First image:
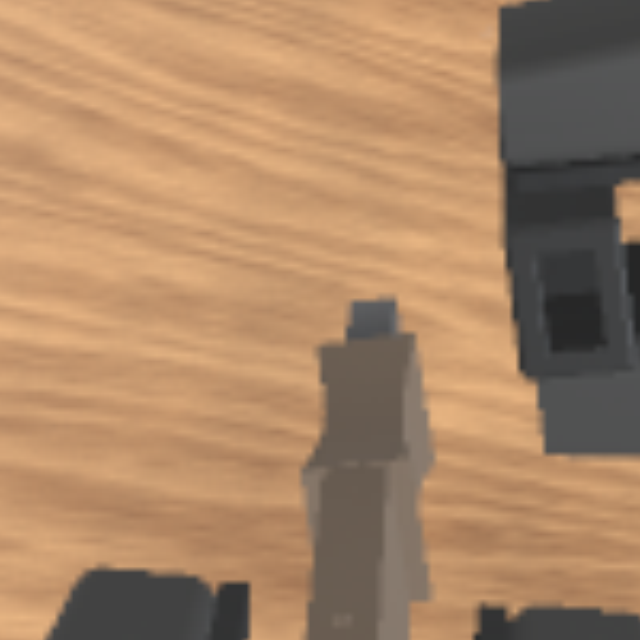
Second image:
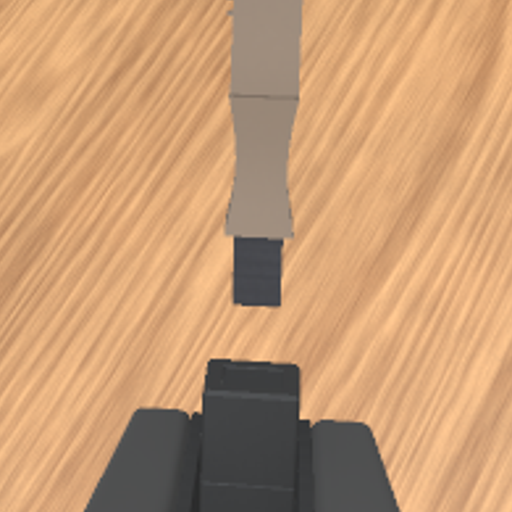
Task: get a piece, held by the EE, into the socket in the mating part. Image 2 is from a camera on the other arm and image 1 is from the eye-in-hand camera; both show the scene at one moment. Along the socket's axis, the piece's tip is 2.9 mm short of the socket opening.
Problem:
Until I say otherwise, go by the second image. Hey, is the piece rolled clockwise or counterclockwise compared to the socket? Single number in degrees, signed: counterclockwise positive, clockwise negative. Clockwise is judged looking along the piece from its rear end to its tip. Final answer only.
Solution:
1.3

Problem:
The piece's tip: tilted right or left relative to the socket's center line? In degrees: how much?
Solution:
left, 0.1°

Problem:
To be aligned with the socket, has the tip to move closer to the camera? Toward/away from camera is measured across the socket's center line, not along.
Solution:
yes

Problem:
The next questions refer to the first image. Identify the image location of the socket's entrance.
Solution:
(570, 301)

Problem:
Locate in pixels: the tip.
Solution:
(379, 341)

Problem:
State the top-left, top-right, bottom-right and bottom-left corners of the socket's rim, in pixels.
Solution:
(535, 256), (592, 251), (604, 347), (547, 352)

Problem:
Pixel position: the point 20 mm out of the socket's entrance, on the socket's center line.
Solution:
(582, 446)

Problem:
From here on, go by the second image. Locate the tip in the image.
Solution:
(256, 300)

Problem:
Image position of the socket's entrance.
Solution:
(252, 376)

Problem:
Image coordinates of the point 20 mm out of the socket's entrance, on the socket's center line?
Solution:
(259, 192)

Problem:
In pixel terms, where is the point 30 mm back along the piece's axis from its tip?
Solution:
(266, 46)

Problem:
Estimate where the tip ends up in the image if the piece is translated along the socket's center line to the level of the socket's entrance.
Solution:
(255, 324)

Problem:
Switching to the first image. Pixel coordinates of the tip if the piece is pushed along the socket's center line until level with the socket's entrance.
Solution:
(381, 322)

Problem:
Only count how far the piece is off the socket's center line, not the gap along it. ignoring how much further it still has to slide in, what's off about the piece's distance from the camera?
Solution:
it's too far
